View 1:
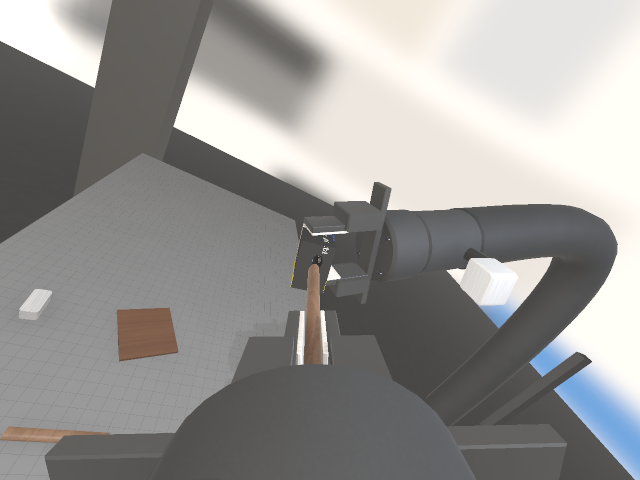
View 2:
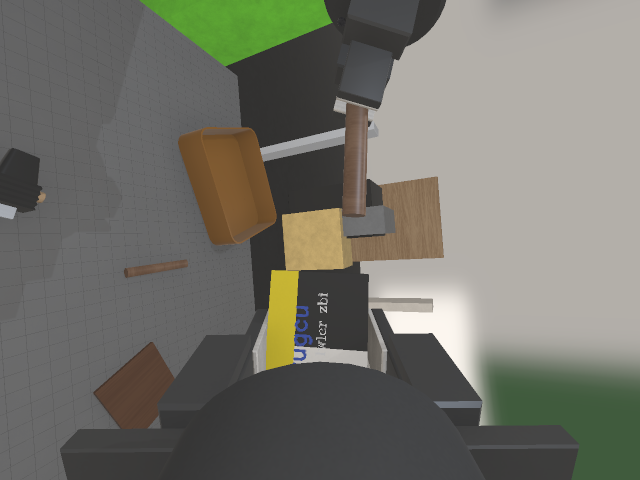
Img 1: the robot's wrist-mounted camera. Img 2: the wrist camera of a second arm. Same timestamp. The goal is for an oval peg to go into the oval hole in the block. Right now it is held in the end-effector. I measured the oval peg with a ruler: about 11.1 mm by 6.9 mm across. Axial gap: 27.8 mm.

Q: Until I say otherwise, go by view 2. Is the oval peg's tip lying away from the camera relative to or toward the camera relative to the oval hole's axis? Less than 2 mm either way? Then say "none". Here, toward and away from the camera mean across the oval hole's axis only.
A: away
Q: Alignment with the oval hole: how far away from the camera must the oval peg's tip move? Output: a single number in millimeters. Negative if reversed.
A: -3.7
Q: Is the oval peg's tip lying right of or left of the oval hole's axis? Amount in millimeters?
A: right, 7.6 mm
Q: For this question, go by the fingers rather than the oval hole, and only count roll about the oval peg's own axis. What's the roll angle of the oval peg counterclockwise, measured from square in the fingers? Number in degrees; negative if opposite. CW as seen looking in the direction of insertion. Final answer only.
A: -11
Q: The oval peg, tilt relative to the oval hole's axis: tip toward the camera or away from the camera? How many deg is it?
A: 0°
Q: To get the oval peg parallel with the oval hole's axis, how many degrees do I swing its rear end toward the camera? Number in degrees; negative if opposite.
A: 0
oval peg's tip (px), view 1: (313, 271)
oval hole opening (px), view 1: (316, 262)
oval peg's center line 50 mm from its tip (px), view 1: (312, 323)
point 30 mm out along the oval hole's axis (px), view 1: (317, 284)
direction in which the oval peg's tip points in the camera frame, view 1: [-0.01, -0.39, 0.92]
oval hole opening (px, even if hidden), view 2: (335, 273)
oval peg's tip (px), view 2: (353, 215)
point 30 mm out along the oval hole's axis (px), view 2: (337, 208)
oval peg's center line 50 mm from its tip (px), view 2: (356, 118)
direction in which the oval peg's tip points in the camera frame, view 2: [-0.05, 0.99, -0.16]
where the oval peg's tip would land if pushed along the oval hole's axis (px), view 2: (352, 274)
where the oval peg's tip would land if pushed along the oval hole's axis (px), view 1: (313, 252)
